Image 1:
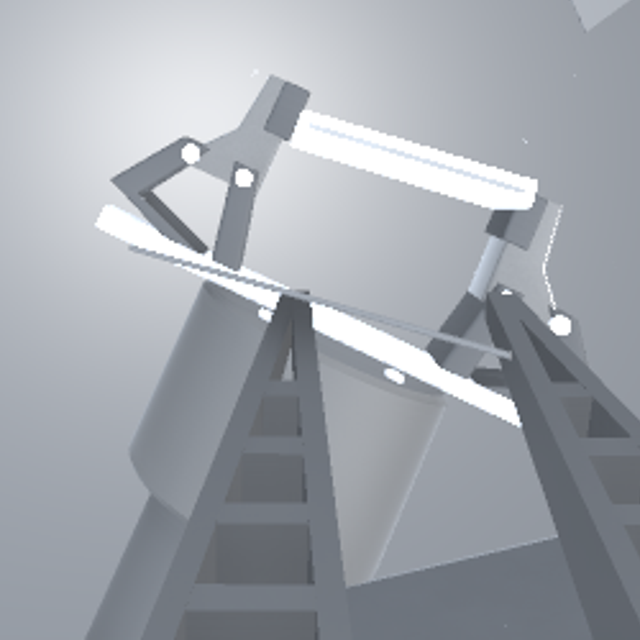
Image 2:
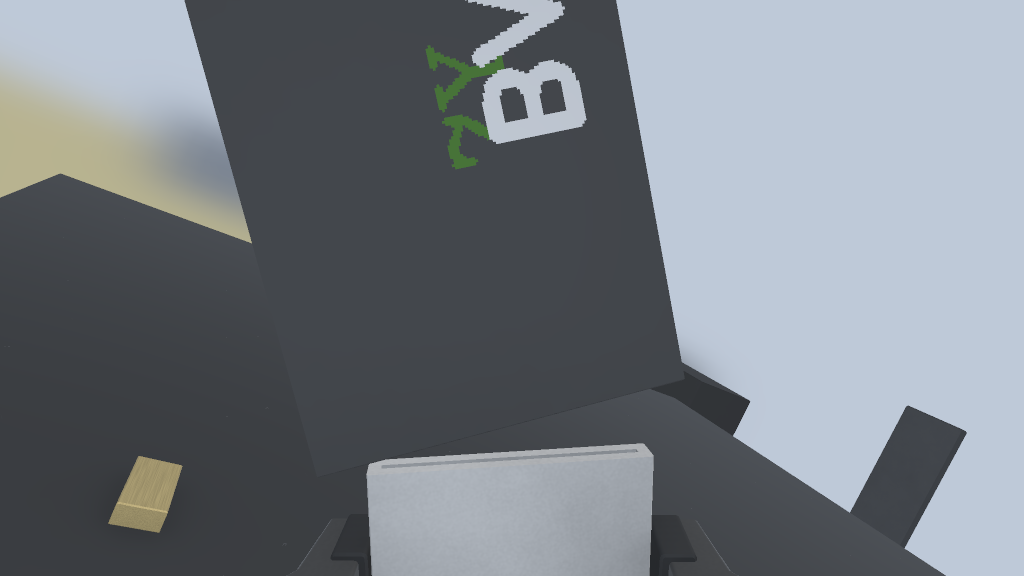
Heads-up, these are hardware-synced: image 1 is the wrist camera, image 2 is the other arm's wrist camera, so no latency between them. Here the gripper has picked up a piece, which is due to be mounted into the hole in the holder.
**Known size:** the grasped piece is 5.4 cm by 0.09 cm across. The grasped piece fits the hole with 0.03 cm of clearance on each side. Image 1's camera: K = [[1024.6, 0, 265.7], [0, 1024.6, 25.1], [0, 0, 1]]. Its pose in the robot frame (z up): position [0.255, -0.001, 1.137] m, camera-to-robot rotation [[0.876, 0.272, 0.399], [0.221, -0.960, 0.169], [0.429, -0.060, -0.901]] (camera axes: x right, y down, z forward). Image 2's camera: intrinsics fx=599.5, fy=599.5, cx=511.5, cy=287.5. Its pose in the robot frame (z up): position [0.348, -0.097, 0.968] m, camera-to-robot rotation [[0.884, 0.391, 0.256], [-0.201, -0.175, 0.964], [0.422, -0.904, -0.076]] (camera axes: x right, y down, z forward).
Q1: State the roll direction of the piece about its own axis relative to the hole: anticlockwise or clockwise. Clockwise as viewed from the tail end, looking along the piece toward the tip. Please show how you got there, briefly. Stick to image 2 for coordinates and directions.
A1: Across its tip, its midline runs from [328, 474] to [675, 381]
Matched to the hole, that would run from [329, 471] to [677, 383]
So it's rolled about 2° anticlockwise
So: anticlockwise
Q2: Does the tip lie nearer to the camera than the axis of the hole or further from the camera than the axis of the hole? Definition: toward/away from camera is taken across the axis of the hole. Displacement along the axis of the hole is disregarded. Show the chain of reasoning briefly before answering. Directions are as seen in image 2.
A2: Tip at [508, 426], hole at [512, 458]
Gap along the axis ≈ 23.0 mm
Pushed straight in, it lands at [509, 572]
Its miss has a component of 110.1 px nearer to the camera
Scale that way ≈ 2.91 px/mm
Offset = 110.1 / 2.91 = 37.8 mm
So: nearer
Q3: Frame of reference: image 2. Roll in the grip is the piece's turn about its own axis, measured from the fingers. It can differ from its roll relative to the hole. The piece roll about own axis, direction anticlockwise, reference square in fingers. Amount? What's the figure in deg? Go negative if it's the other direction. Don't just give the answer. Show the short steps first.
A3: Across its tip, its midline runs from [328, 474] to [675, 381]
Square in the fingers, that would run from [327, 494] to [651, 371]
So it's rolled about 15° clockwise
So: -15
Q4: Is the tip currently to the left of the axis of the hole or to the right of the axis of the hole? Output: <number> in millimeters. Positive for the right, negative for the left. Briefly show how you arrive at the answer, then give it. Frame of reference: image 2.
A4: Tip at [508, 426], hole at [512, 458]
Gap along the axis ≈ 23.0 mm
Pushed straight in, it lands at [509, 572]
Its miss has a component of 4.0 px to the left
Scale that way ≈ 5.54 px/mm
Offset = 4.0 / 5.54 = 0.7 mm
So: -0.7
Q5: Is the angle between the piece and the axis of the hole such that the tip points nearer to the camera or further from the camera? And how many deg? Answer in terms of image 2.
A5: nearer, 1°
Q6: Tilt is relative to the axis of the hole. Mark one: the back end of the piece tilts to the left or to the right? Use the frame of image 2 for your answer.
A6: left
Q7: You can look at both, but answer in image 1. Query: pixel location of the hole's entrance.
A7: [416, 158]
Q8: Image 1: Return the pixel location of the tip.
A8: [362, 312]
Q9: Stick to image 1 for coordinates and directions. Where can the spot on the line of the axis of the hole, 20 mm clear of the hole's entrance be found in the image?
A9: [429, 153]
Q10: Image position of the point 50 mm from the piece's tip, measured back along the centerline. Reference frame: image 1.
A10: [338, 306]
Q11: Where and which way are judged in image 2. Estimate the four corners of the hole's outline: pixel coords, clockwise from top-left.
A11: [385, 465], [632, 449], [634, 452], [384, 468]
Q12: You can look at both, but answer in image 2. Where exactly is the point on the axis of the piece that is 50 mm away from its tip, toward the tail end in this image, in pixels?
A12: [427, 69]
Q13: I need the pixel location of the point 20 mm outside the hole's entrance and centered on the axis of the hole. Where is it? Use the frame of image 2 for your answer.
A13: [511, 367]
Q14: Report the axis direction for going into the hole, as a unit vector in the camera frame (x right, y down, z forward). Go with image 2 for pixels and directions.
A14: [0.01, 0.99, 0.17]
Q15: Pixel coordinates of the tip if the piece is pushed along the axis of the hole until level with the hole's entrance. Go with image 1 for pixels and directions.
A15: [352, 303]
